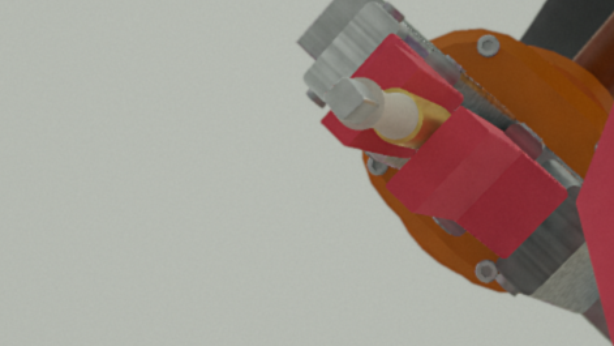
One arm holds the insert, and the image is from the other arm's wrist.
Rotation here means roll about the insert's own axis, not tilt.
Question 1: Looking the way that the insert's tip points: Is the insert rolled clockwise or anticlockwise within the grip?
anticlockwise

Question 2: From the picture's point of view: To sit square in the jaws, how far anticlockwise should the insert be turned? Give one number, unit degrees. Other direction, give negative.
6

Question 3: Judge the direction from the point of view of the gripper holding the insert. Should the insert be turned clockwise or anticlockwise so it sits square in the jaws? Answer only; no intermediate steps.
clockwise

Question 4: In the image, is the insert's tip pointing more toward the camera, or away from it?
toward
